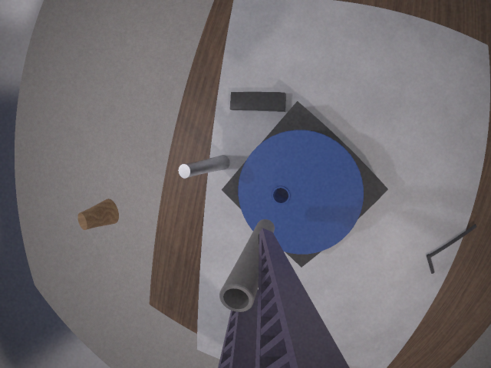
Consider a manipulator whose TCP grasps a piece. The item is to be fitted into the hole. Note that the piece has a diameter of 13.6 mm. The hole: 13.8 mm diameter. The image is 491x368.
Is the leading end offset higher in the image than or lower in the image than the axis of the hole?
Lower
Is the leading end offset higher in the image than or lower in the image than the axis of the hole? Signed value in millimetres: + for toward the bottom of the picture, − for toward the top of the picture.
15.1
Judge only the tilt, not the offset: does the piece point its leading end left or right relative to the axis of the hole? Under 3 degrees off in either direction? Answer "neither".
Left
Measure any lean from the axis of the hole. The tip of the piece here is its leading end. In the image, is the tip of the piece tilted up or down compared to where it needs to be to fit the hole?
down
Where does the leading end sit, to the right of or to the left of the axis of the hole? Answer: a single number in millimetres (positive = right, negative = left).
-2.8
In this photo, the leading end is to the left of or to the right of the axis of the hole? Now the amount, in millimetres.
Left, 2.8 mm
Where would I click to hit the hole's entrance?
(280, 195)
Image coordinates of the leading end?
(265, 227)
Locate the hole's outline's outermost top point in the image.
(281, 187)
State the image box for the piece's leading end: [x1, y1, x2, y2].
[256, 219, 274, 236]
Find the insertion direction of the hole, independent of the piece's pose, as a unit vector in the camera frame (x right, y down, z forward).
[0.33, -0.17, 0.93]
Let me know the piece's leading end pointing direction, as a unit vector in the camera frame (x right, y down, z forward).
[0.20, -0.12, 0.97]
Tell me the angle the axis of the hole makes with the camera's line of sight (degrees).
17 degrees
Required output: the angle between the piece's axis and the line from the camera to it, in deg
19 degrees
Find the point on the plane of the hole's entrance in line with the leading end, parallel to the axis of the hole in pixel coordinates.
(277, 211)
